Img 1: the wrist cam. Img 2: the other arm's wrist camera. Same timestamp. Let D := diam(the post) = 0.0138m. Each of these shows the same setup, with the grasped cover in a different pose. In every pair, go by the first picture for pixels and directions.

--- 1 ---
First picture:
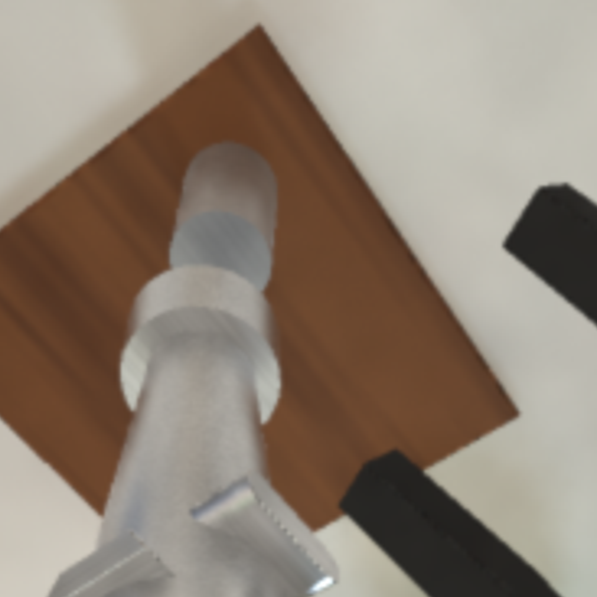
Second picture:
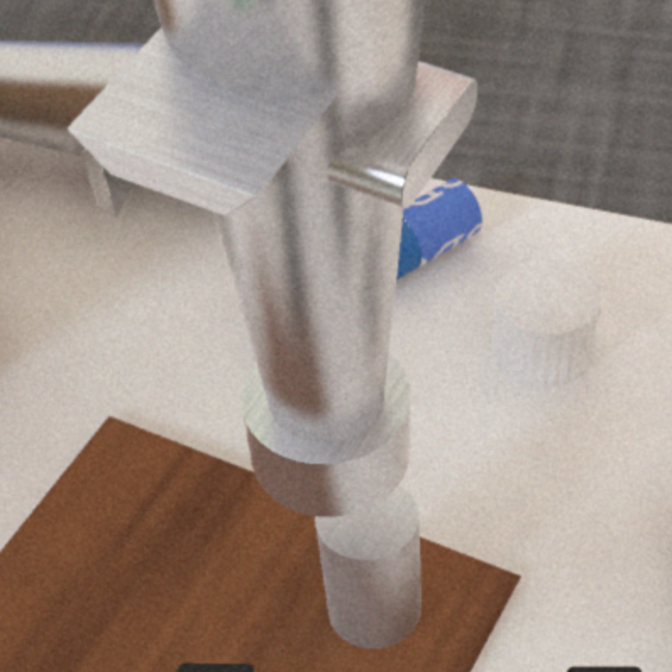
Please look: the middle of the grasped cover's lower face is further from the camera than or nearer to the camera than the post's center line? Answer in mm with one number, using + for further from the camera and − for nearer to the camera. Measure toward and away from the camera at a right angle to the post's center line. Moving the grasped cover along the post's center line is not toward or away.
3.7
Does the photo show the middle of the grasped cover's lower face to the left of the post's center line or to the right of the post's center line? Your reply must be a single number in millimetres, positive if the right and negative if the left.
-0.7
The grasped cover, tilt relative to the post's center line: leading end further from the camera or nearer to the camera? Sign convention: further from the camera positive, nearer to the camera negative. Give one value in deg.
1
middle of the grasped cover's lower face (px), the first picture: (203, 337)

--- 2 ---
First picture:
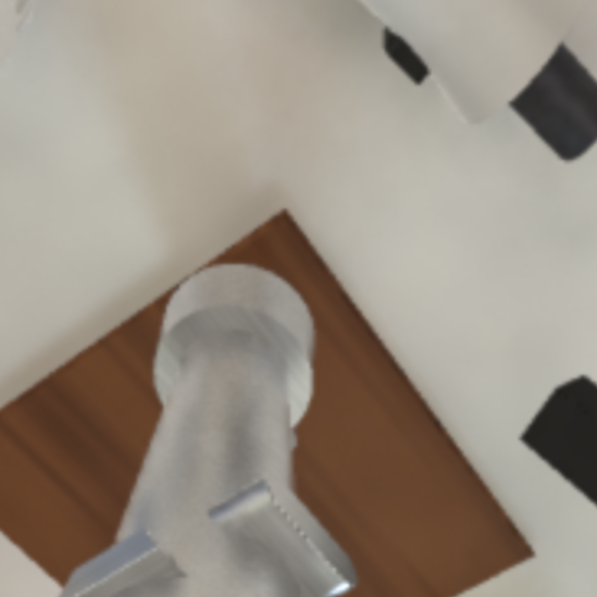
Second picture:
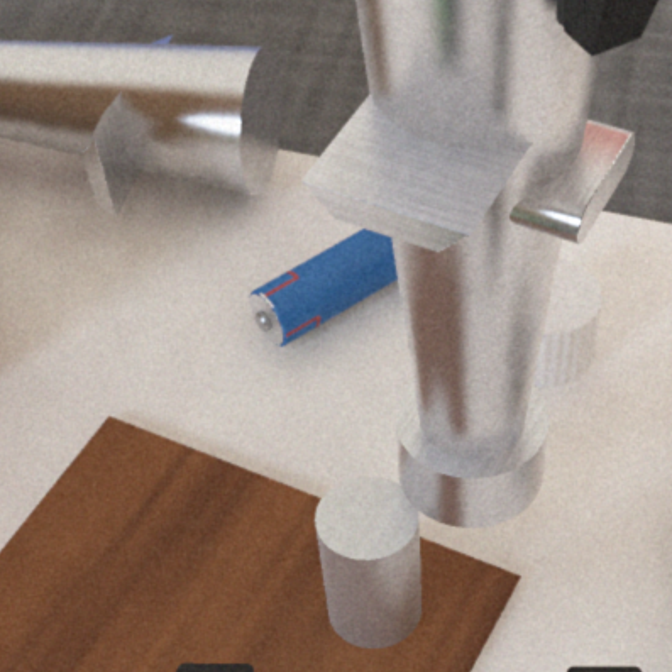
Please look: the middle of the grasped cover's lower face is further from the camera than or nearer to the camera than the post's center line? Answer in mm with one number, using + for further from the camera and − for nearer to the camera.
-15.5
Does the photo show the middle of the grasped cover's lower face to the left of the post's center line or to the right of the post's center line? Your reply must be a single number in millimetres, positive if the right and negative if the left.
-2.6
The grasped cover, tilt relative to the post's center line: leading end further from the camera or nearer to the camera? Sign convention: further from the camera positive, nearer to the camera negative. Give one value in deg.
0
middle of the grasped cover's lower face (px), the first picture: (239, 335)
